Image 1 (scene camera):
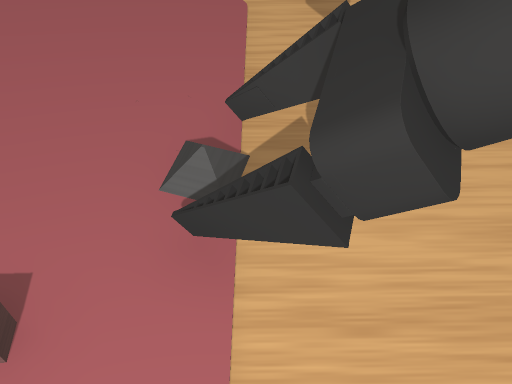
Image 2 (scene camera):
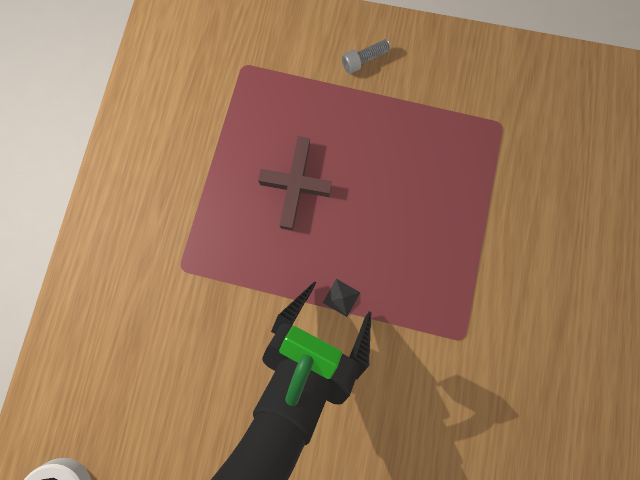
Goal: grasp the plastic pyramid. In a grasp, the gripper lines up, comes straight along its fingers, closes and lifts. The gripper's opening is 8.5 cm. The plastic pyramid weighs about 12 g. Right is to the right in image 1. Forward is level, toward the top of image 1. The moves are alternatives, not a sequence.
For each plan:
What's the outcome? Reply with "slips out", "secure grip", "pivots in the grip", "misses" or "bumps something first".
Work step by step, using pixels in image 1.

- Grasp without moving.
Open fingertips: (184, 220) and (233, 112)
Their height above the table: 1.1 cm
Way in: clear.
The fingers overlap it by 0.6 cm from their tips.
They meet a corner or a slope.
That's too steep for friction to hold.
Answer: slips out

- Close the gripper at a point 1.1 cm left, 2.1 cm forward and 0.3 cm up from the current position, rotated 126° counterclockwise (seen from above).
Open fingertips: (121, 148) and (262, 114)
Their height above the table: 1.3 cm
Way in: clear.
Between the pads: nothing. They close 0.4 cm short of it.
Answer: misses
